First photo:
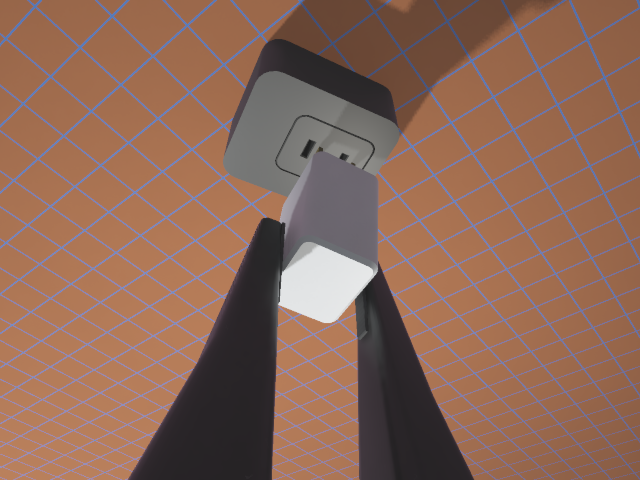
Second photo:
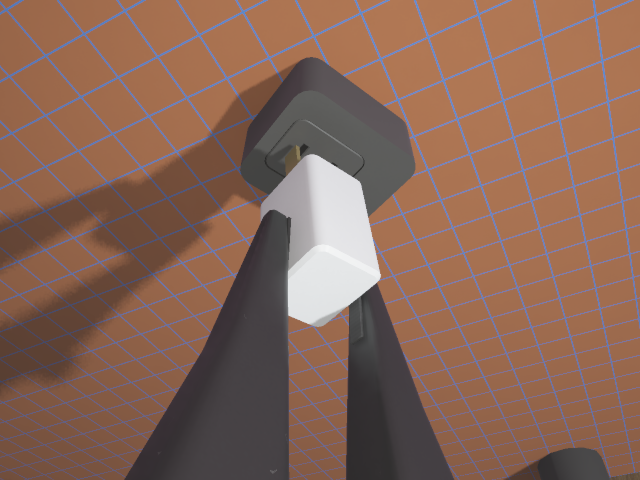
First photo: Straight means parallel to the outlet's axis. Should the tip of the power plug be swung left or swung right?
It should be swung left.
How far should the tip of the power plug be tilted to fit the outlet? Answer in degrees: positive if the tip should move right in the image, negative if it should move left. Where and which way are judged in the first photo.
-5°
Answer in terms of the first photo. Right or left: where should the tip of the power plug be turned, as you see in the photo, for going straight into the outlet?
left
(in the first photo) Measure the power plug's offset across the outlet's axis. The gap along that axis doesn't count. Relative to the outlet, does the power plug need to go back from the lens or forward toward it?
Forward toward the lens, 1 mm.
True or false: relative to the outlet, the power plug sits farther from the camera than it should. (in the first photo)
True
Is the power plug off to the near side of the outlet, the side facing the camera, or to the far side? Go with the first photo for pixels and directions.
far
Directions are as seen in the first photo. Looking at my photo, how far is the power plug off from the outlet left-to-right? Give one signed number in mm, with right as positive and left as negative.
+3 mm
